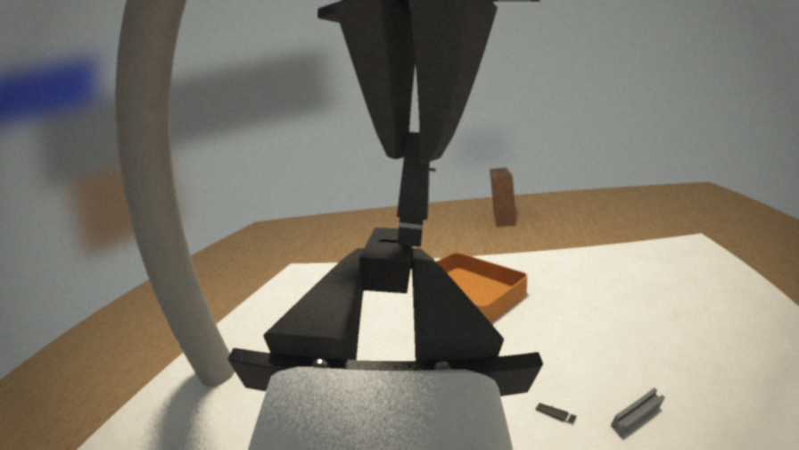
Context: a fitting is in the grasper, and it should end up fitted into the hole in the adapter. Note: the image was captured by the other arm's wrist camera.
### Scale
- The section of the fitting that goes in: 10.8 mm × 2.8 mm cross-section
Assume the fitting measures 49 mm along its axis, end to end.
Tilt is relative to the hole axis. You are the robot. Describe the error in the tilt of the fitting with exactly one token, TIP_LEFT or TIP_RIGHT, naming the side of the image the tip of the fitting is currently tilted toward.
TIP_LEFT
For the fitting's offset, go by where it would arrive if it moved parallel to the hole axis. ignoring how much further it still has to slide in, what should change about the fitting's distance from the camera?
make it farther
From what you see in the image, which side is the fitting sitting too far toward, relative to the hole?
The right
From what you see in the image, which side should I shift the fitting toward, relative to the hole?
The left
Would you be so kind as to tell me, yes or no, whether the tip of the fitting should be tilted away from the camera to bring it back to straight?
Yes
